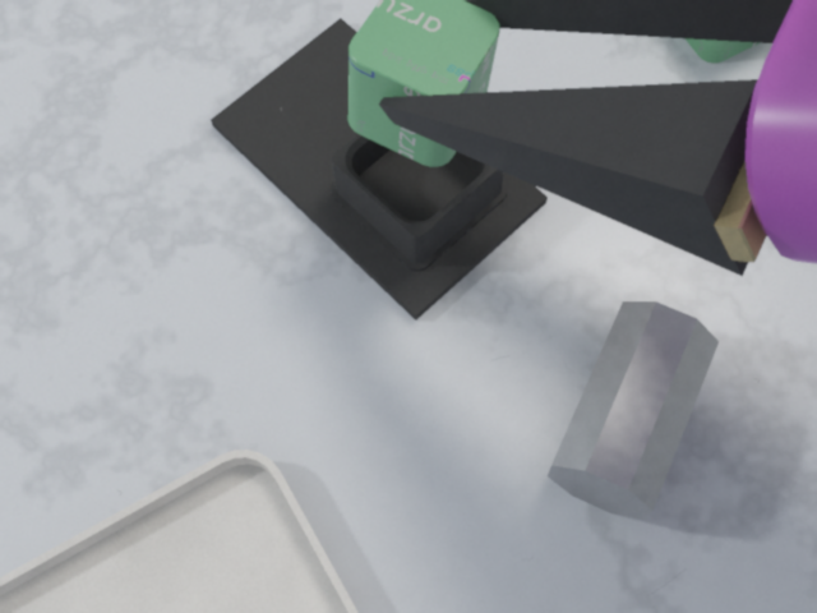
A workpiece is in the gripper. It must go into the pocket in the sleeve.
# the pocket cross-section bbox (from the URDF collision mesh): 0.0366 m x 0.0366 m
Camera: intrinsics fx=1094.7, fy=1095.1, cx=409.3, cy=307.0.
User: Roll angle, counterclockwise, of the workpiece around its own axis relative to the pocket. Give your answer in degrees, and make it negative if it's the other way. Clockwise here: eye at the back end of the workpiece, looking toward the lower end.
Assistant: +18.5

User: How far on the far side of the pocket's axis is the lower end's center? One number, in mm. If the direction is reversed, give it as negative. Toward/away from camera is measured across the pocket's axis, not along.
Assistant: 0

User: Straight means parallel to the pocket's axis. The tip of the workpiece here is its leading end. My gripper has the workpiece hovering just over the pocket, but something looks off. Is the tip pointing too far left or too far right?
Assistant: Too far left.

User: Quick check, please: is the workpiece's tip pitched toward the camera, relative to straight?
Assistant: Yes

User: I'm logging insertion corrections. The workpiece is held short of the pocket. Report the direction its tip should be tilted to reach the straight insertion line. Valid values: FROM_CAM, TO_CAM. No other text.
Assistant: FROM_CAM
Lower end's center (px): (417, 108)
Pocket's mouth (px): (418, 159)
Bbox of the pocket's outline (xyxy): [342, 94, 494, 227]
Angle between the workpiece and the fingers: 55.1°
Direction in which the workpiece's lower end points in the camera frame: [-0.06, 0.42, 0.90]

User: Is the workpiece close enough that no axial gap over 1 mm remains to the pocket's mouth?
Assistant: No
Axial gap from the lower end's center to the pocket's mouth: 31 mm
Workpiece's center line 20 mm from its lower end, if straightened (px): (416, 71)
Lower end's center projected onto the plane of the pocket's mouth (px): (418, 159)
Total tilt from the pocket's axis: 5.1°
